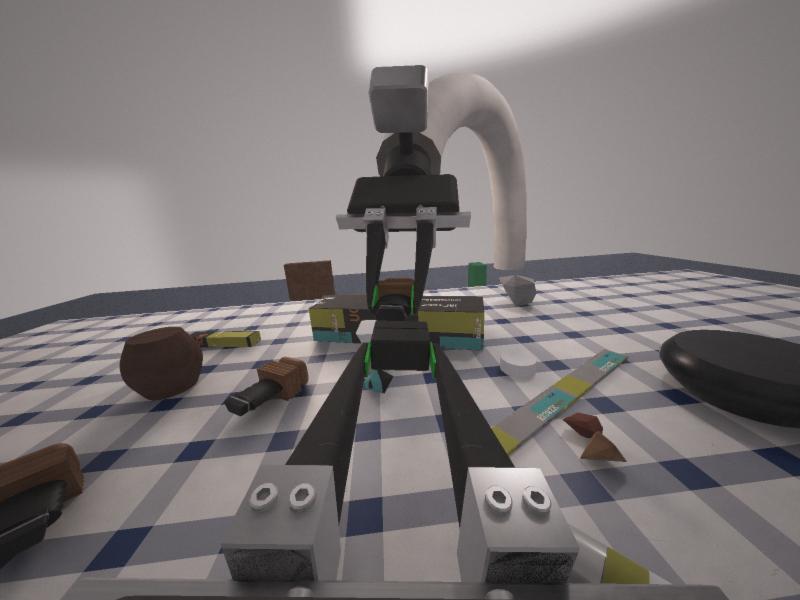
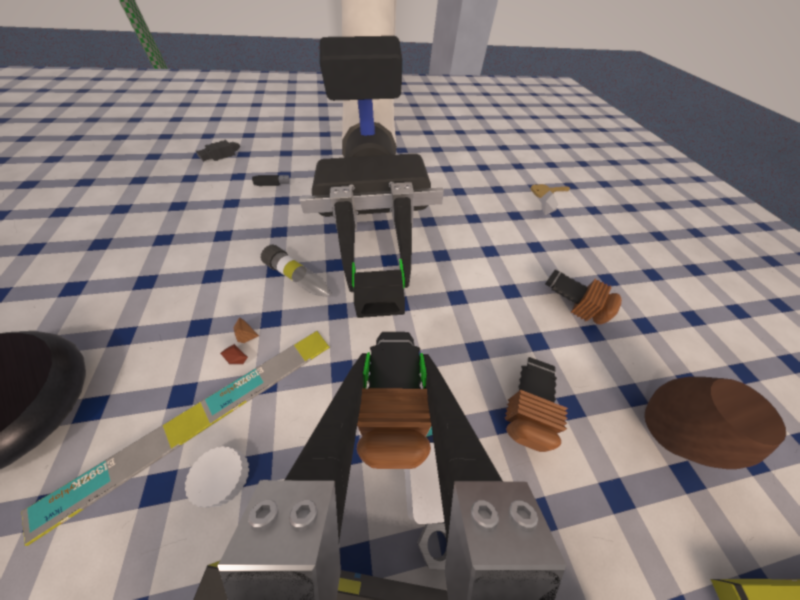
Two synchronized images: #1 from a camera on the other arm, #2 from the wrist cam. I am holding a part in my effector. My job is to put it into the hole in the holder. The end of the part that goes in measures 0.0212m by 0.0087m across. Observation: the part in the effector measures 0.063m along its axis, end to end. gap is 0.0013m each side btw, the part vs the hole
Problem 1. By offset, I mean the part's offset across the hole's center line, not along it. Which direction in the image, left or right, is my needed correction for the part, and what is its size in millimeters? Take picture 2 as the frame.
Left, 7.8 mm

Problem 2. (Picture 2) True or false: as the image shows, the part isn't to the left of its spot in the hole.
True

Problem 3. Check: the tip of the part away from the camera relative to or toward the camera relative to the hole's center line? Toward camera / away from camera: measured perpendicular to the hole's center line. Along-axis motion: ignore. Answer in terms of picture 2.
toward

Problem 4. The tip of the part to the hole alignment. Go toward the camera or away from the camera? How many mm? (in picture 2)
2.9 mm away

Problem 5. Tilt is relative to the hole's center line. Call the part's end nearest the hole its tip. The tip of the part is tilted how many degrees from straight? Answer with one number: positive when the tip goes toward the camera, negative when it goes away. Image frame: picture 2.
+3.1°

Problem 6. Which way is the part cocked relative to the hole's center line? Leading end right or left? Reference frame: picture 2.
right
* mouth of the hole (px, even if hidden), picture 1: x=400, y=334
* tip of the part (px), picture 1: x=389, y=315
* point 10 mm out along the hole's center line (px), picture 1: x=401, y=327
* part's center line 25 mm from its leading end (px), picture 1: x=394, y=303
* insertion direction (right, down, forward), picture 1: [-0.02, 0.35, -0.94]
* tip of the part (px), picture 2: x=395, y=335
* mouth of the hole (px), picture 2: x=380, y=307
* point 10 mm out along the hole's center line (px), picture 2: x=380, y=321
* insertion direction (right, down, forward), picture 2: [-0.08, -0.77, 0.63]
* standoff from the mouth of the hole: 22.2 mm
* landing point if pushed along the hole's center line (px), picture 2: x=392, y=304
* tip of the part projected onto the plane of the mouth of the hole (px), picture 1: x=387, y=330
